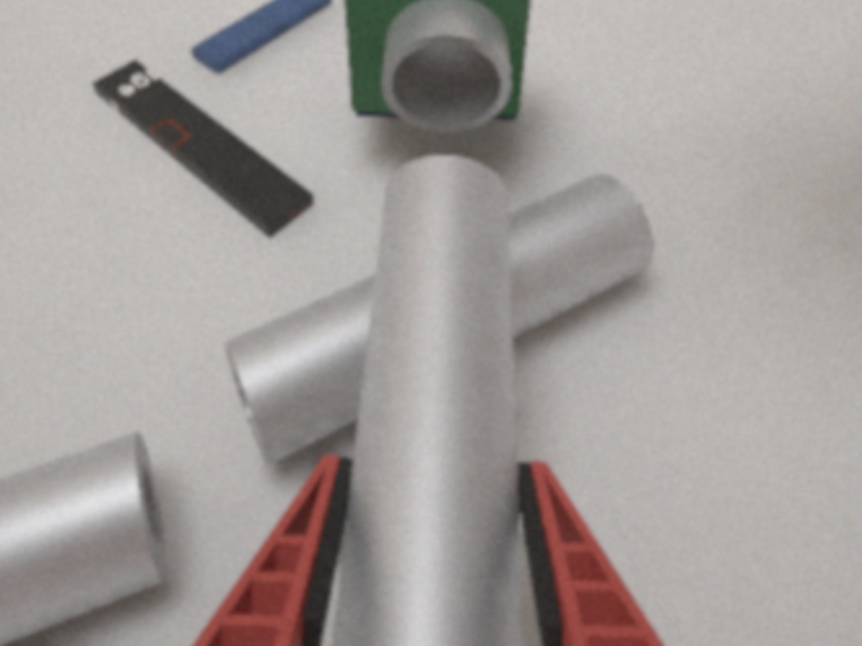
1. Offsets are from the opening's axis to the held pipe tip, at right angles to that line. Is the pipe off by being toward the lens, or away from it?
Away from the lens, 2 mm.
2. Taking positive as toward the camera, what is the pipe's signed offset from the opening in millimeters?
-2 mm
